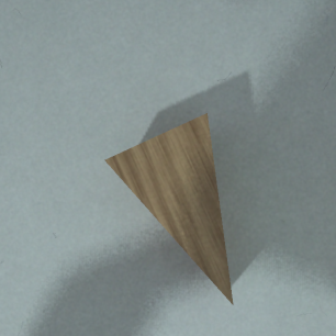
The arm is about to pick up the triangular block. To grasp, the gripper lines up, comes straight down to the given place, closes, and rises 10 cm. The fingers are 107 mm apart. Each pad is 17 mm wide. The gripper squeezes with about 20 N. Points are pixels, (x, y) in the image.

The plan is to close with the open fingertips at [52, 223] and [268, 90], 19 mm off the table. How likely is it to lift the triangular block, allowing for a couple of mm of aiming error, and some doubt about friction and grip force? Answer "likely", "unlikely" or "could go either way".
likely
